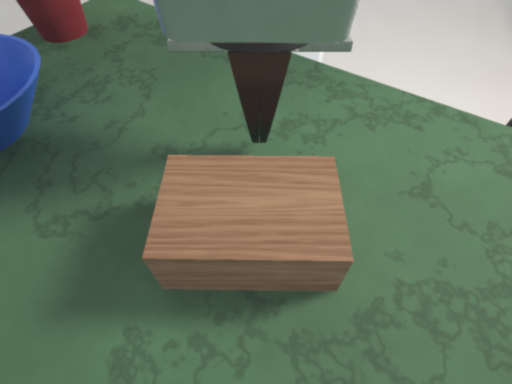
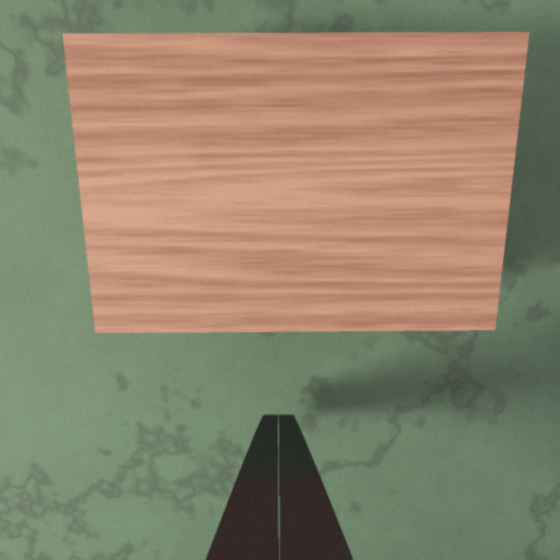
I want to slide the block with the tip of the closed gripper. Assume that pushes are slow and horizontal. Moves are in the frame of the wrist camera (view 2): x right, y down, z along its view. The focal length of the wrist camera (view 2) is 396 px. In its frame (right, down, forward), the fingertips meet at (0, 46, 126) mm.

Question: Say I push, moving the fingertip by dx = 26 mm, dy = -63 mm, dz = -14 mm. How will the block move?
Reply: It slides, and turns counterclockwise by about 25° (seen from above).

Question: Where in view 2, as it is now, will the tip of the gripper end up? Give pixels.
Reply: (368, 220)

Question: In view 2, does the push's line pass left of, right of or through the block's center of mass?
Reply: Right of it

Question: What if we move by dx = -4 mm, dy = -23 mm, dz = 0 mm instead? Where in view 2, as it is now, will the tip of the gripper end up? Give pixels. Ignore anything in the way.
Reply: (265, 353)

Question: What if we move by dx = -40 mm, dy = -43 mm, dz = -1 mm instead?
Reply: (152, 289)

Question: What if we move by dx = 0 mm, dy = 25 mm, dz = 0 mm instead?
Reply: (278, 504)
